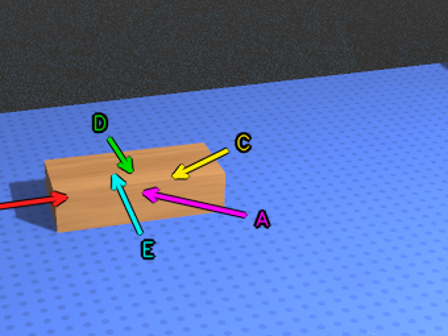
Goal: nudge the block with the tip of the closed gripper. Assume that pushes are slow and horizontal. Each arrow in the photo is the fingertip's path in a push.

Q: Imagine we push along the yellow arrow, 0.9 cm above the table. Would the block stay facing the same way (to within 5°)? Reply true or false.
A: false
